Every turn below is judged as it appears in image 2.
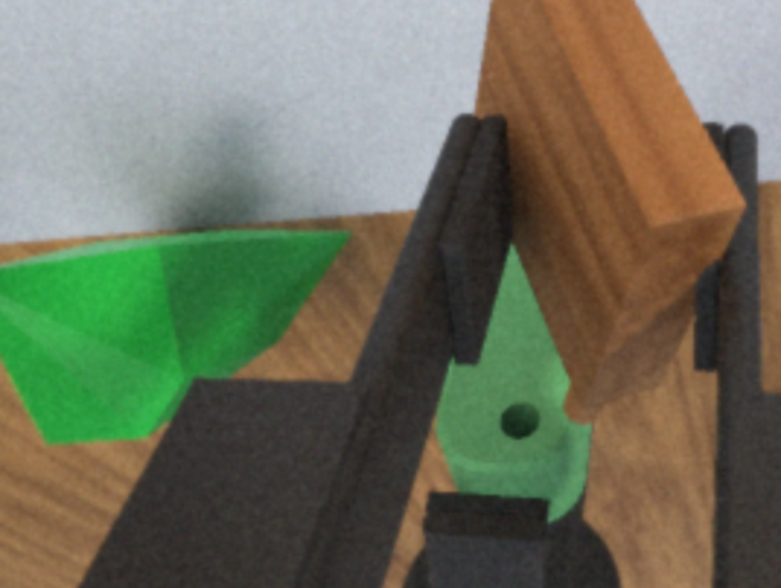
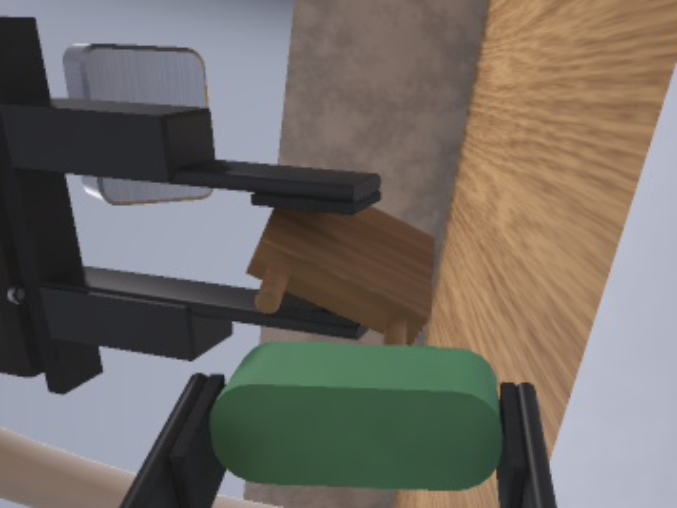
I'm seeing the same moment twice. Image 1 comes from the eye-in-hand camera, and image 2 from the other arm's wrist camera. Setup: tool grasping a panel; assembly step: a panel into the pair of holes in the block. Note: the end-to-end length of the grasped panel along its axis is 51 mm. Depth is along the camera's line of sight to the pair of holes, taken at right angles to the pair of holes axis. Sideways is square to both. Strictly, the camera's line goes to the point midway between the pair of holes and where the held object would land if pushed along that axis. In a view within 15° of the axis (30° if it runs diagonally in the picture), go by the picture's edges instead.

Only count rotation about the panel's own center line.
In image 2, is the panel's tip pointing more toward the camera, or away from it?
Toward

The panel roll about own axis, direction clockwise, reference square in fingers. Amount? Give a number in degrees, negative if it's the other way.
27
